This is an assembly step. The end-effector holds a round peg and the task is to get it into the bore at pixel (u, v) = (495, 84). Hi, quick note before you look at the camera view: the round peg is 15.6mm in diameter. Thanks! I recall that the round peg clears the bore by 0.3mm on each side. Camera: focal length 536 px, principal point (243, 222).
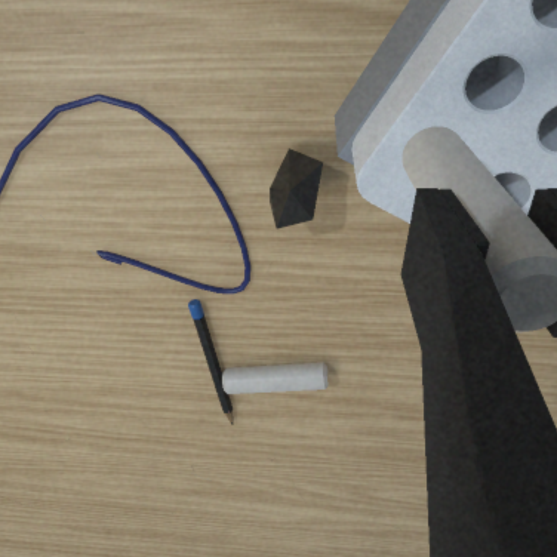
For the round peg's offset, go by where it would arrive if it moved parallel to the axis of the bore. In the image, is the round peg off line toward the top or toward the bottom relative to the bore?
Toward the bottom
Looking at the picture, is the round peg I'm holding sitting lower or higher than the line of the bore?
lower
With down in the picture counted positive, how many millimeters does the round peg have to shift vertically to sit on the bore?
-10.1 mm
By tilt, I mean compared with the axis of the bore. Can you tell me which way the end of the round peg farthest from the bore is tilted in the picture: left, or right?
Right
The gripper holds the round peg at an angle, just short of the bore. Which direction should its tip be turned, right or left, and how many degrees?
Right, 4 degrees
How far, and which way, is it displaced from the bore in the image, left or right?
21.5 mm left
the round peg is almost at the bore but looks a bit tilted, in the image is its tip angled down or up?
its tip is angled down.
